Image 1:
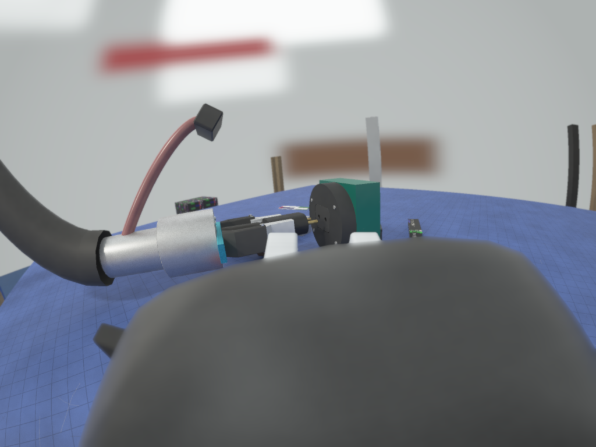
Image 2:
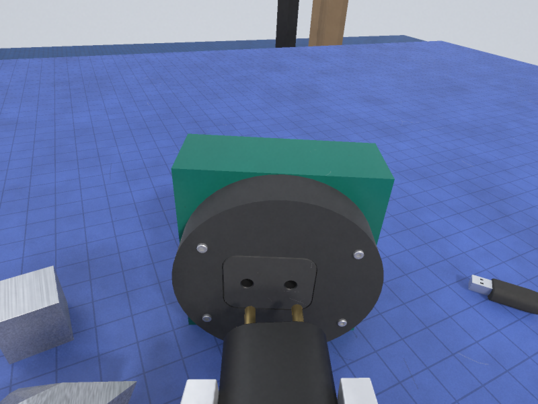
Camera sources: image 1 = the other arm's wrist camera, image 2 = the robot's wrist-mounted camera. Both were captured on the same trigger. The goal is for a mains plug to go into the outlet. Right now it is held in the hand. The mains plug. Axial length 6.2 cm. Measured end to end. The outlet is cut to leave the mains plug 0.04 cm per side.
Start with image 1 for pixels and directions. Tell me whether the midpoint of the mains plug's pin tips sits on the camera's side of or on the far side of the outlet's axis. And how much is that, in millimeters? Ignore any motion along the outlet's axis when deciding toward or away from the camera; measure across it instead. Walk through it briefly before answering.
Image 1: leading end at [314, 220], outlet at [322, 218]
Image 2: leading end at [273, 307], outlet at [268, 284]
Let g be the gap along the axis, d the offset away from image 1's camera, and s the offset downward in image 1
s ≈ 0.9 mm
In image 1 it looks 10.4 mm out along the axis: 0.91 g + 0.41 d = 10.4
In image 2 it looks 2.0 mm across the axis (right is positive): -0.97 d + 0.24 s = 2.0
Solving: g = 12.3 mm, d = -1.8 mm
So: Camera's side, 1.8 mm
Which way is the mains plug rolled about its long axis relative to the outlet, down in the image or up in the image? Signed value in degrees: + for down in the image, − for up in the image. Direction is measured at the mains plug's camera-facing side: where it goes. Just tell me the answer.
-4
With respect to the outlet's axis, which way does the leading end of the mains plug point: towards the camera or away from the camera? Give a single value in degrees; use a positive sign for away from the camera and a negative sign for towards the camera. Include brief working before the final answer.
If it were straight, the mains plug would be seen about 68° from end-on
It's seen about 66° from end-on
Its back end leans 68 - 66 = 2° towards the camera, so its leading end points away from the camera
So: 2
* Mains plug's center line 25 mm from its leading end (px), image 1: [295, 223]
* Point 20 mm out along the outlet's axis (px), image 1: [307, 220]
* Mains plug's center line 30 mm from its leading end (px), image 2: [276, 378]
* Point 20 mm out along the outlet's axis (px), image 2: [268, 322]
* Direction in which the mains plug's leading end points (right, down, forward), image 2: [-0.04, -0.55, 0.83]
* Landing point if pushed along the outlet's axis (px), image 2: [273, 285]
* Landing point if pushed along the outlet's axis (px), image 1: [322, 218]
